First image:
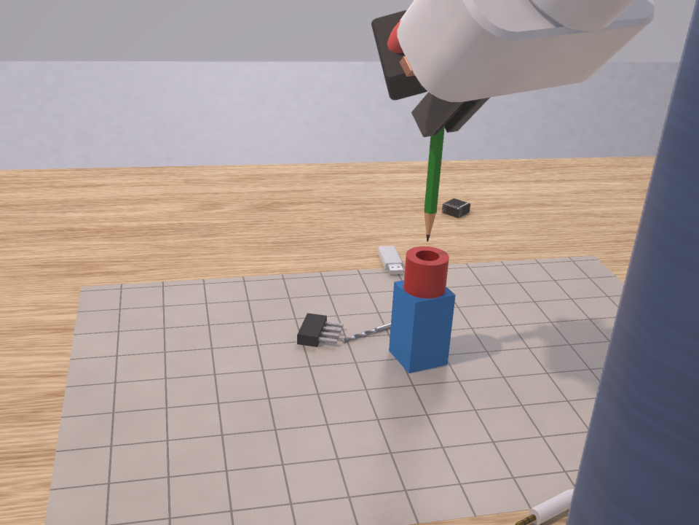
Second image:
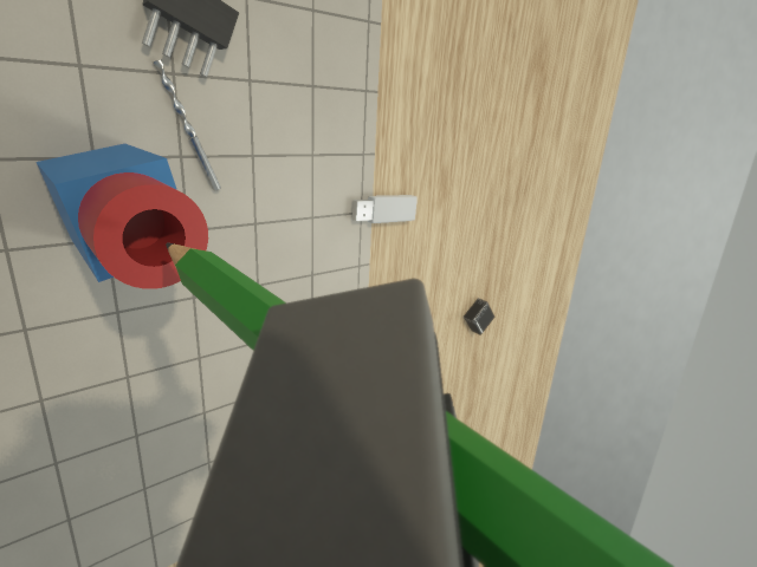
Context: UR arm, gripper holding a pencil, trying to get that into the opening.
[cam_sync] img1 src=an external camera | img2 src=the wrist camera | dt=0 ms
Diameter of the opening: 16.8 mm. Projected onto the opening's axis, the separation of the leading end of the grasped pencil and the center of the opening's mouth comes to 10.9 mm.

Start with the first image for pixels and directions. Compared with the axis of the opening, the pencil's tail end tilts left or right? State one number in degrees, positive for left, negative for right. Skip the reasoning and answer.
0

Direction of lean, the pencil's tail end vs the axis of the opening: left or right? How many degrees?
0 degrees

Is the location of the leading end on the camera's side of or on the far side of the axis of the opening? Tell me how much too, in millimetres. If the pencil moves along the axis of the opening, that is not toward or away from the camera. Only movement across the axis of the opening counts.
0 mm
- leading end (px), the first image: [427, 241]
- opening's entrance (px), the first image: [427, 255]
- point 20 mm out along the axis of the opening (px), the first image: [430, 229]
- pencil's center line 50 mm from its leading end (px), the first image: [433, 174]
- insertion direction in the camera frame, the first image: [-0.04, 0.89, 0.45]
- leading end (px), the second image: [167, 244]
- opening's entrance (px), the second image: [155, 238]
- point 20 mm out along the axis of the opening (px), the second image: [176, 256]
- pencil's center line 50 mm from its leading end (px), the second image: [245, 306]
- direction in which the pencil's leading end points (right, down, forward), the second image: [-0.62, -0.30, 0.72]
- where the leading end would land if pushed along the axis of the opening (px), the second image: [156, 235]
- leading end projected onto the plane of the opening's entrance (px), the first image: [426, 255]
